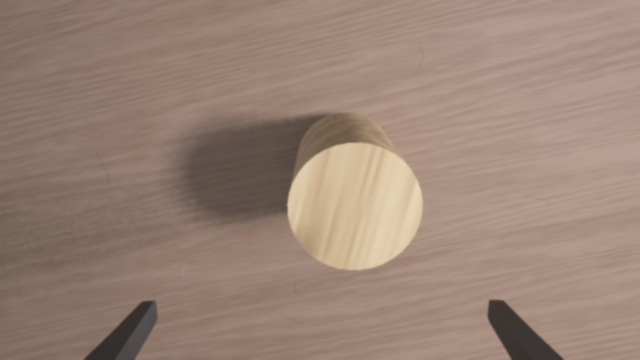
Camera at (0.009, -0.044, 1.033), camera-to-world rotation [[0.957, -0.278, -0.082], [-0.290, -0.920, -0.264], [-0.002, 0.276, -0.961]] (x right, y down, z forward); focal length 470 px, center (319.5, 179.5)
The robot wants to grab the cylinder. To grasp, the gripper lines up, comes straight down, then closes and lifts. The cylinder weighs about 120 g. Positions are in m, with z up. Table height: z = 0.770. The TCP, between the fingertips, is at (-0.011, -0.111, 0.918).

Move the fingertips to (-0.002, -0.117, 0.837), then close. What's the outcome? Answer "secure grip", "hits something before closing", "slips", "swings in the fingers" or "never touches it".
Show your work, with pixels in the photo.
Open fingertips: (241, 217) and (447, 216)
Their height above the table: 0.067 m
Way in: clear.
The fingers overlap it by 0.018 m from their tips.
Width at the pads: 0.051 m
Once gripped, the pads press on it about 20° from head-on.
Weight: about 120 g
Center of mass: (348, 179), 0.010 m horizontally from the middle of where it's gripped
The pads can hold that.
Answer: secure grip
